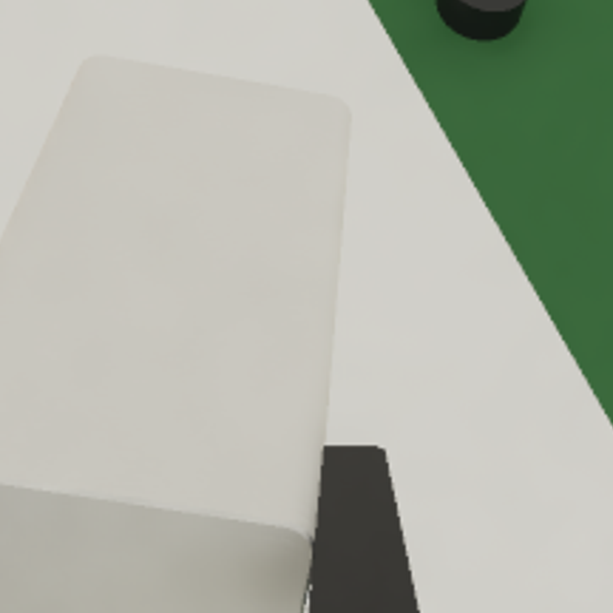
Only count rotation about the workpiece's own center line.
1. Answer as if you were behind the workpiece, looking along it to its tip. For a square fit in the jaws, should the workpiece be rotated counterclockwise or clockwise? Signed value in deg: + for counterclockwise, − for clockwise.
11
